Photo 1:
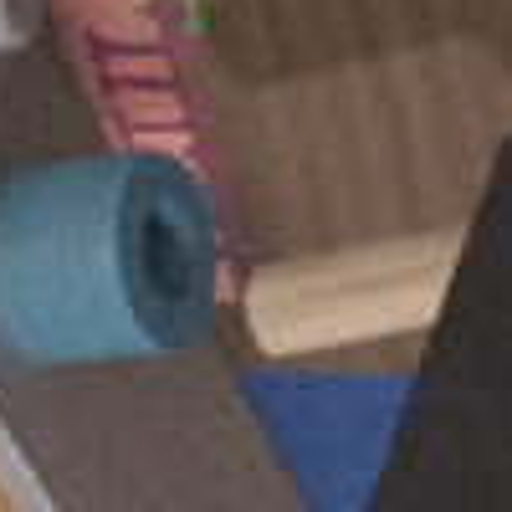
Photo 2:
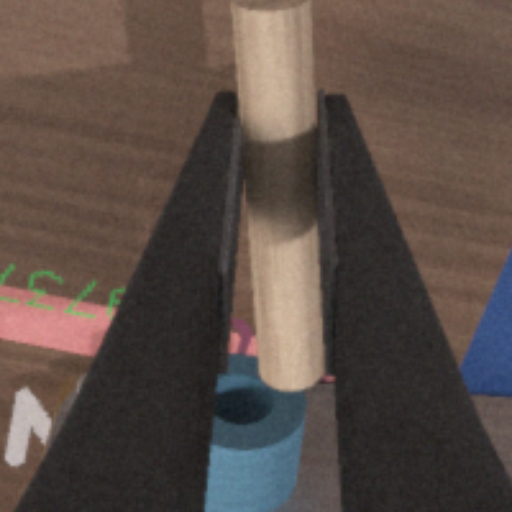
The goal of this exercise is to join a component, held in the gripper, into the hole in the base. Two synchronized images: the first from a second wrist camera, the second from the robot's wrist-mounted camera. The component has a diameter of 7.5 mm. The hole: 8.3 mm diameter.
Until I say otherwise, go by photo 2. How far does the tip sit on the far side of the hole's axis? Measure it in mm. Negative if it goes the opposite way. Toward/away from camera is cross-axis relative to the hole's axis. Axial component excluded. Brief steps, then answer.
Photo 2: tip at [291, 367], hole at [239, 399]
Photo 1: tip at [273, 310], hole at [169, 249]
Let g be the gap along the axis, d the offset away from photo 2's camera, and s the offset to the right in photo 2
s ≈ 5.6 mm
In photo 2 it looks 4.0 mm out along the axis: 0.73 g + 0.68 d - 0.02 s = 4.0
In photo 1 it looks 5.7 mm across the axis (down is positive): -0.58 d + 0.81 s = 5.7
Solving: g = 7.5 mm, d = -2.0 mm
Final answer: -2.0
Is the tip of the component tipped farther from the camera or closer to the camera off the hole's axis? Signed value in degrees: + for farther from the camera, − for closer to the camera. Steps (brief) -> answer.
If it were straight, the component would be seen about 49° from end-on
It's seen about 48° from end-on
Its rear end leans 49 - 48 = 1° closer to the camera, so its tip points farther from the camera
Final answer: 1
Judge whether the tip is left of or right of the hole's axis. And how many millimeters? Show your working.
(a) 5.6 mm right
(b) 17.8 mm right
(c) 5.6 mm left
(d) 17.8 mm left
Tip at [291, 367], hole at [239, 399]
Gap along the axis ≈ 7.6 mm
Pushed straight in, it lands at [285, 417]
Its miss has a component of 47.0 px right
Scale that way ≈ 8.45 px/mm
Offset = 47.0 / 8.45 = 5.6 mm
Final answer: a
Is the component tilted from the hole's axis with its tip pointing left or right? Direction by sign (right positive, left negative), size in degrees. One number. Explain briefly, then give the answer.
Tip at [291, 367]
30 mm back along its center line: [278, 139]
If it were straight, that would be at [321, 139]
The difference has a component of 41.9 px left
At about 9.91 px/mm, that's 41.9 / 9.91 = 4.2 mm
Its rear end leans asin(4.2 / 30) = 8° that way, so its tip points right
Final answer: 8
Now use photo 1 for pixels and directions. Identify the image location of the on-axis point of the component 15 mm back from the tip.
[440, 273]
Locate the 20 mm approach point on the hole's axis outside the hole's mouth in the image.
[405, 224]
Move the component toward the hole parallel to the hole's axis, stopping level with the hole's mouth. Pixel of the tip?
[185, 319]
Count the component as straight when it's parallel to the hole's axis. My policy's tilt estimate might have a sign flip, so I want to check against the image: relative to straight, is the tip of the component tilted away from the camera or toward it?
The tip is tilted away from the camera.
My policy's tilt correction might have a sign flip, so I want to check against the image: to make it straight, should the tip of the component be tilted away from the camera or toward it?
The tip should be tilted toward the camera.
